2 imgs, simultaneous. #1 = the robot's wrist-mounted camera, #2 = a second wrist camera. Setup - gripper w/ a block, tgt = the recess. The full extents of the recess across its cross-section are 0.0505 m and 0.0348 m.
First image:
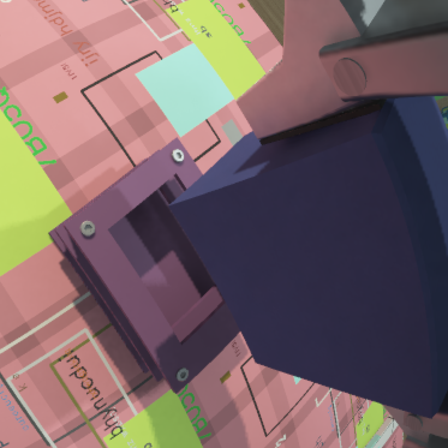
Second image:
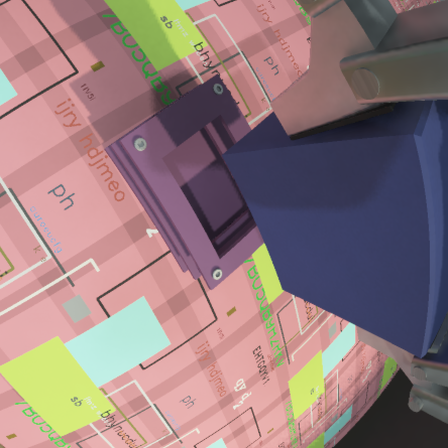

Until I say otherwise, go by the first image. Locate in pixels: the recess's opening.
(182, 259)
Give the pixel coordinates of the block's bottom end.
(255, 248)
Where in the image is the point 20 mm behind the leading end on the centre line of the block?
(311, 243)
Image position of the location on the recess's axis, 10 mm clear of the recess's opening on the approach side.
(197, 258)
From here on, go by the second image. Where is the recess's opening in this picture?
(223, 187)
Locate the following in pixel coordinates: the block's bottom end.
(289, 195)
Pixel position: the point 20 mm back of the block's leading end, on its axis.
(337, 200)
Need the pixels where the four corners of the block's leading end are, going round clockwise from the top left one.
(223, 156), (284, 104), (332, 226), (281, 285)
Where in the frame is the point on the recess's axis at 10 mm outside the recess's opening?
(236, 187)
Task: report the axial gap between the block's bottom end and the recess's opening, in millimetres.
39.7 mm
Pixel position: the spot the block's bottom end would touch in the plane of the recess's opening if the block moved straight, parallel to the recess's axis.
(223, 191)
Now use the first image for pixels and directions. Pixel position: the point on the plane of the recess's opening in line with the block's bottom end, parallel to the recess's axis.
(182, 254)
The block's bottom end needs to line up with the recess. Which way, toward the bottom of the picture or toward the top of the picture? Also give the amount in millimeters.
down, 1.7 mm
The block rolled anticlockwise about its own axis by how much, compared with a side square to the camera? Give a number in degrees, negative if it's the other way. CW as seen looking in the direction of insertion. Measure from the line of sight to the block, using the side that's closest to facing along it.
34
